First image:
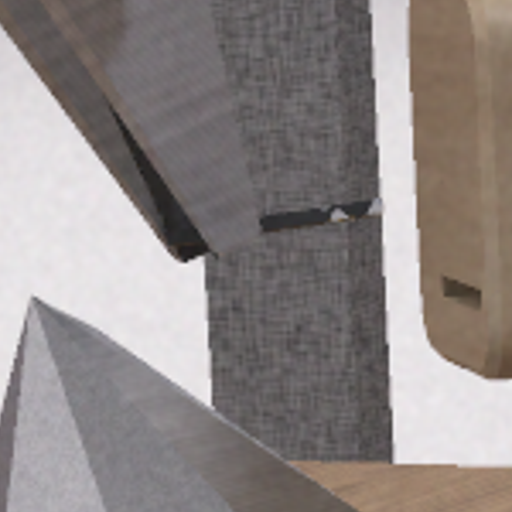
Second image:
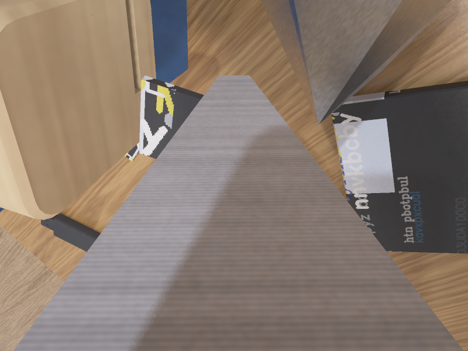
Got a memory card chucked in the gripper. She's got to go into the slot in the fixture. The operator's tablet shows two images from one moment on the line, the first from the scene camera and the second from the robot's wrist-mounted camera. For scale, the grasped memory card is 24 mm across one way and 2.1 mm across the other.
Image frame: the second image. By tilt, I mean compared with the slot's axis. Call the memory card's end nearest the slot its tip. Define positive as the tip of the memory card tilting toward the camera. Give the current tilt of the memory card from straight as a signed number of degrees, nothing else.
10
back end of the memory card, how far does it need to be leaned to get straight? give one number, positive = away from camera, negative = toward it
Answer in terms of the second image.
-10°
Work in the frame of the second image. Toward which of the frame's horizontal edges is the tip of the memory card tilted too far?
Toward the top edge
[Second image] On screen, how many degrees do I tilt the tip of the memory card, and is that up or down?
7°, down
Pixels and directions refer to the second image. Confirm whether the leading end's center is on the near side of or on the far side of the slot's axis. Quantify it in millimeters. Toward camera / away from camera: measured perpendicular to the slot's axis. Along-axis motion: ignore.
Near side, 5.2 mm
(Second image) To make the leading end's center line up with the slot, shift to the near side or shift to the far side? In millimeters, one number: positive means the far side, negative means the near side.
5.2
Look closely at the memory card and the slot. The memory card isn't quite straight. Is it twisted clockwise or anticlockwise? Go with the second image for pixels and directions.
anticlockwise
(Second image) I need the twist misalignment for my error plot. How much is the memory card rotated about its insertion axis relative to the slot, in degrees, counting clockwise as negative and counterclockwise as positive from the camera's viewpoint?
6°
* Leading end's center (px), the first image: [382, 206]
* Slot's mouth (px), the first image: [461, 293]
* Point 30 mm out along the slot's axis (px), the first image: [259, 308]
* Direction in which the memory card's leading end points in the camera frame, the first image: [0.99, -0.15, -0.01]
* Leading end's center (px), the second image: [141, 116]
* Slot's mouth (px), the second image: [134, 48]
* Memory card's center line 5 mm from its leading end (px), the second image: [159, 123]
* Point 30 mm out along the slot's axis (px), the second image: [237, 66]
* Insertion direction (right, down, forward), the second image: [-0.94, -0.24, 0.26]
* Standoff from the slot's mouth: 8.4 mm
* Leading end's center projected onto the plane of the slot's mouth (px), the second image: [113, 110]
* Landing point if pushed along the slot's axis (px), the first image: [437, 202]
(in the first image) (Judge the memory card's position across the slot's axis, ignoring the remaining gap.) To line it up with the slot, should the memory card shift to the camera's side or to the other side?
the camera's side
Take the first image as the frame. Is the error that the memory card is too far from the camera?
Yes
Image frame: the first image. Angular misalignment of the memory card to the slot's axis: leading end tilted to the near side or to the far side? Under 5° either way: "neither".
Near side
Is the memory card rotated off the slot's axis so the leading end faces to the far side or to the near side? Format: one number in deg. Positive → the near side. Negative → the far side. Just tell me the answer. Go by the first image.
11
